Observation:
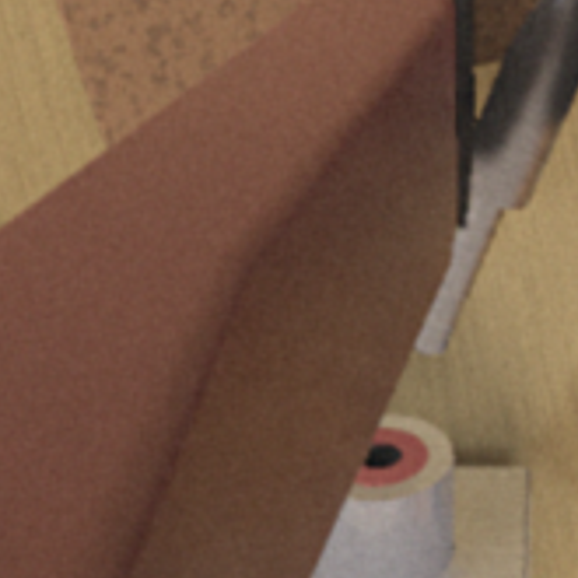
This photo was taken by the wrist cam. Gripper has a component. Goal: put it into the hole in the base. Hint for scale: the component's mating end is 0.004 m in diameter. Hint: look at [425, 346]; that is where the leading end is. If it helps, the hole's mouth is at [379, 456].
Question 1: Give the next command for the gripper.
Tilt the component's back end 21 deg left and 3 deg to the far side, pivoting on its leading end. Shift the component 5 mm left. Then guide it straight in.

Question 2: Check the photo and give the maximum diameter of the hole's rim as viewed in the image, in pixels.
47 px

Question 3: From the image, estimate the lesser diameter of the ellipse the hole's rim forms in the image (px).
27 px

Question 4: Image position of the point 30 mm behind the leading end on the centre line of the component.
[540, 75]

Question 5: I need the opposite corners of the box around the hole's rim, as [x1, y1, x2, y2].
[356, 442, 402, 470]

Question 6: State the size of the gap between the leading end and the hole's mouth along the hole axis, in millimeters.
12 mm

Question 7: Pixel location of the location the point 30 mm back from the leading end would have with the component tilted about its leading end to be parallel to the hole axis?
[419, 51]

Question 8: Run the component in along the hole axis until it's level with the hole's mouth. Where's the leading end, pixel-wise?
[427, 453]
